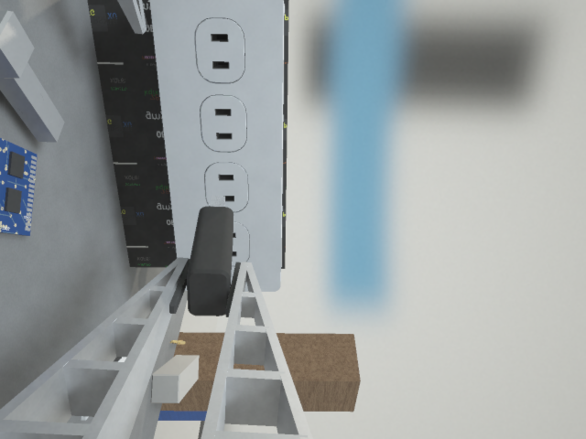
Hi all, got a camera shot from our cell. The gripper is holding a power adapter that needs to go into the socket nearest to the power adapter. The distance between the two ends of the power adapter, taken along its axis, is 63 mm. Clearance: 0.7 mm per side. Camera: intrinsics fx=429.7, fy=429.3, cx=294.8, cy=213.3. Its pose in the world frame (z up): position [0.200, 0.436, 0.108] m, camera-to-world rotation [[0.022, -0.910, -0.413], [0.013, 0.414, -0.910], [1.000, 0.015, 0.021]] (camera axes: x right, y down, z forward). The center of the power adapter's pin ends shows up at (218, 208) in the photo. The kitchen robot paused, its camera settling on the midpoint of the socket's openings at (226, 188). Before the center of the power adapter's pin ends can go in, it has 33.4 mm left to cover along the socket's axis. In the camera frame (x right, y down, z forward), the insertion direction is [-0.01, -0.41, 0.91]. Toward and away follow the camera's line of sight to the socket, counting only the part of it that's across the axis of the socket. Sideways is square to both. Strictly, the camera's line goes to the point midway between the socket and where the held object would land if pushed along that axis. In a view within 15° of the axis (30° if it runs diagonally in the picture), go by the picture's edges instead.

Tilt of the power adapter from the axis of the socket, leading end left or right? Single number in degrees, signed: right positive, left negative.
-7
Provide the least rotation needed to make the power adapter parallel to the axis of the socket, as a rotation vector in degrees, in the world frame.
[-5, 0, -7]
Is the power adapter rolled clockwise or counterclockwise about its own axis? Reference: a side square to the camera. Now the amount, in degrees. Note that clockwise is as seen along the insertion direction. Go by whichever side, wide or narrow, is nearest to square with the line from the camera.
counterclockwise, 5°
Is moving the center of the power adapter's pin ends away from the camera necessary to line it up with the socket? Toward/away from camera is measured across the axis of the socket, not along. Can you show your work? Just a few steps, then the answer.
Leading end at (218, 208), socket at (226, 188)
Gap along the axis ≈ 33.4 mm
Pushed straight in, it lands at (227, 184)
Its miss has a component of 4.1 px towards the camera
Scale that way ≈ 1.64 px/mm
Offset = 4.1 / 1.64 = 2.5 mm
Final answer: yes
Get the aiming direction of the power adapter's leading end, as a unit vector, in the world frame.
[0.12, -0.99, -0.08]
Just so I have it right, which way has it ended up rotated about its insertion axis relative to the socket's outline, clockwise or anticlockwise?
Clockwise
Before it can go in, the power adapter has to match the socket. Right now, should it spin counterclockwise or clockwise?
counterclockwise
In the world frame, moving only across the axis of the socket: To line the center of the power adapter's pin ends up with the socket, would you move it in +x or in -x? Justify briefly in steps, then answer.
Move right ≈ 0.3 mm, along [-0.36, 0.00, 0.93]
Move away from the camera ≈ 2.5 mm, along [-0.93, 0.00, -0.36]
x: 0.3 × -0.36 + 2.5 × -0.93 = -2.4 mm
Final answer: -x
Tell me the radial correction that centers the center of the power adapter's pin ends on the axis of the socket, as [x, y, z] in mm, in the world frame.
[-2.4, 0.0, -0.7]
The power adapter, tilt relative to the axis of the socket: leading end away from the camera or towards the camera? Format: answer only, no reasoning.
towards
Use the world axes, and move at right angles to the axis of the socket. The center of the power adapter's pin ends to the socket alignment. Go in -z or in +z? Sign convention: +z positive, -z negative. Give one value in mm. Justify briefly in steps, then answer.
Move right ≈ 0.3 mm, along [-0.36, 0.00, 0.93]
Move away from the camera ≈ 2.5 mm, along [-0.93, 0.00, -0.36]
z: 0.3 × 0.93 + 2.5 × -0.36 = -0.6 mm
Final answer: -0.6
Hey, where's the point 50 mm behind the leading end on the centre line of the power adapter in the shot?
(211, 272)
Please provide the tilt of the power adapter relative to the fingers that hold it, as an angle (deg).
8°
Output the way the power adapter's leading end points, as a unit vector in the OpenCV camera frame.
[-0.09, -0.52, 0.85]
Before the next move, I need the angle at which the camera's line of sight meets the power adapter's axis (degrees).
31°
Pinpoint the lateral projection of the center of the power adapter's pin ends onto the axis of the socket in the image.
(217, 212)
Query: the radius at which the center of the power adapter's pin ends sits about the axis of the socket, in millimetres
2.5 mm
